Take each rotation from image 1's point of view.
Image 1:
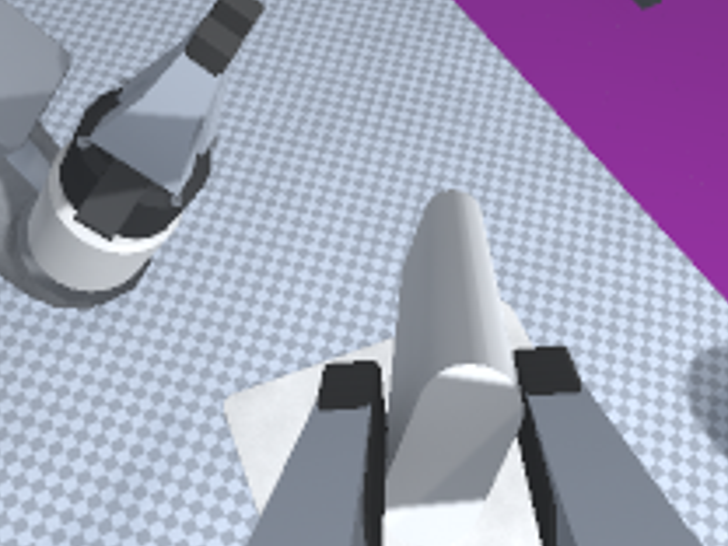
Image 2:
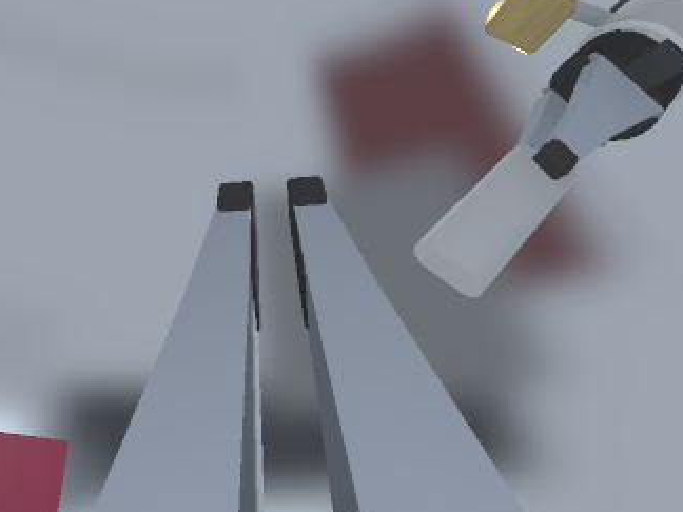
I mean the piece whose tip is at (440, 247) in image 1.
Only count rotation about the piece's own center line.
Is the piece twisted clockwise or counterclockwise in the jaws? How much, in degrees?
clockwise, 25°
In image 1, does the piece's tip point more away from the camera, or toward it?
away
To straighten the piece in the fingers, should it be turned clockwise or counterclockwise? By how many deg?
counterclockwise, 25°
